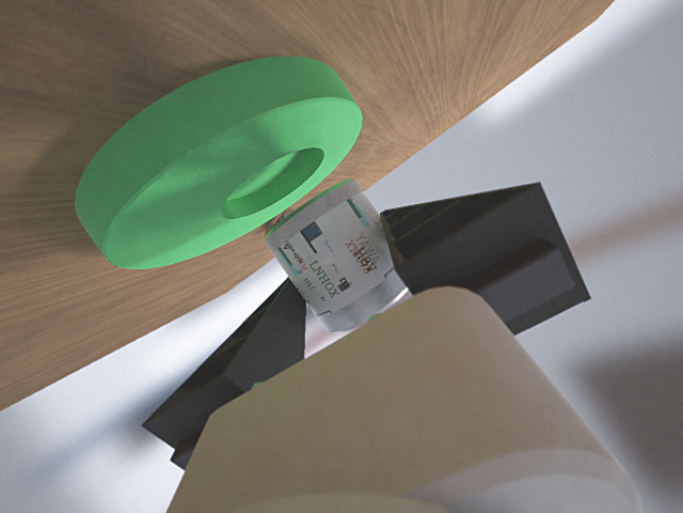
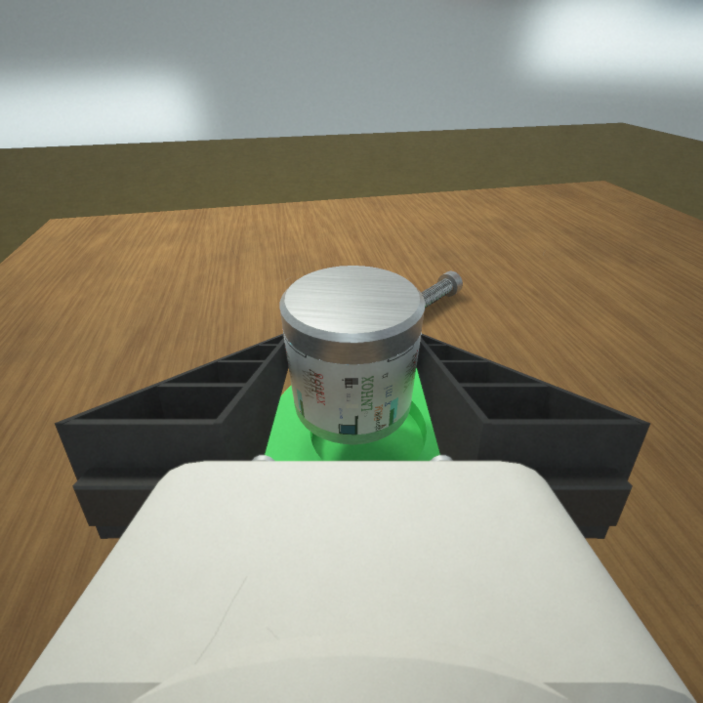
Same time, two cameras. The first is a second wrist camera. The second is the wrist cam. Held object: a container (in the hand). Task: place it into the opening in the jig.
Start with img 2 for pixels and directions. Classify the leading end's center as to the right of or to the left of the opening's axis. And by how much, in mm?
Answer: 7.3 mm left
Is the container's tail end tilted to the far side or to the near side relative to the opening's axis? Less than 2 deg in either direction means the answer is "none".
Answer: Far side
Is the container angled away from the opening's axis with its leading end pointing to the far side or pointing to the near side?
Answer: Near side
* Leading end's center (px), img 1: [308, 209]
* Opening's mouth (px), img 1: [275, 186]
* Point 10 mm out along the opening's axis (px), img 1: [286, 203]
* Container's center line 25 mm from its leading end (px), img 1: [338, 252]
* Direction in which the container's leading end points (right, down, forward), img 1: [-0.56, -0.82, -0.08]
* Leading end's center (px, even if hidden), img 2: [352, 400]
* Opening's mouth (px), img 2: [367, 425]
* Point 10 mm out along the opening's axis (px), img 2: [368, 412]
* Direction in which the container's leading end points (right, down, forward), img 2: [0.00, 0.78, 0.62]
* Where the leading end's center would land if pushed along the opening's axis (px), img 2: [352, 424]
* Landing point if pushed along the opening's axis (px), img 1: [287, 176]
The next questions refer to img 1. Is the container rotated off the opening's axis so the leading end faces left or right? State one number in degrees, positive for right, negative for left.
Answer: -1
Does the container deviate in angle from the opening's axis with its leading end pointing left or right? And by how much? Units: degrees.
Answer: 1 deg left
